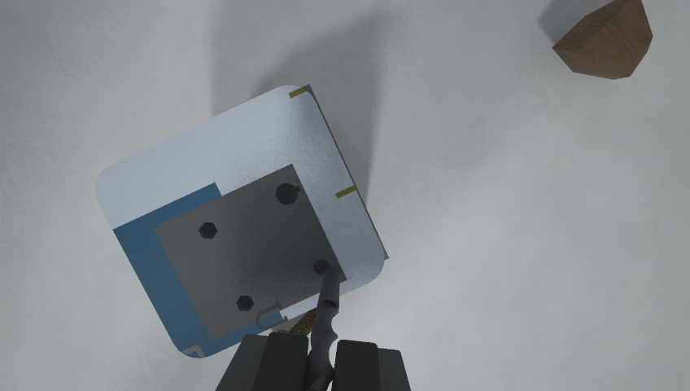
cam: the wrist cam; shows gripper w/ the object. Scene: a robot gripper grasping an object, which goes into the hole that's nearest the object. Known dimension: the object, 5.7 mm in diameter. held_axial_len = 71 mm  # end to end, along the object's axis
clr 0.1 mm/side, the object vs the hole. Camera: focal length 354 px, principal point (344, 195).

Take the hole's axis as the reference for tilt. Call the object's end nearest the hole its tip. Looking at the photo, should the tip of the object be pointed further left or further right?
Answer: It should be pointed further left.
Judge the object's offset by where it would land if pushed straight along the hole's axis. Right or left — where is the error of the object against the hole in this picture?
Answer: Right
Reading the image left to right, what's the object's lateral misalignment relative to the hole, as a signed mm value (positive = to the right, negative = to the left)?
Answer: +3.7 mm
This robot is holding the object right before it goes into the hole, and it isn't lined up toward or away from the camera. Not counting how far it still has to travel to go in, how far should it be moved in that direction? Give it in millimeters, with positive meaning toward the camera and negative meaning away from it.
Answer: +1.9 mm
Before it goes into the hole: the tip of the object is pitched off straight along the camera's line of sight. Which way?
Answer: Away from the lens
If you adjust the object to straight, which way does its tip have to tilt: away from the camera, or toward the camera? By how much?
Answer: Toward the camera, 2.7 degrees
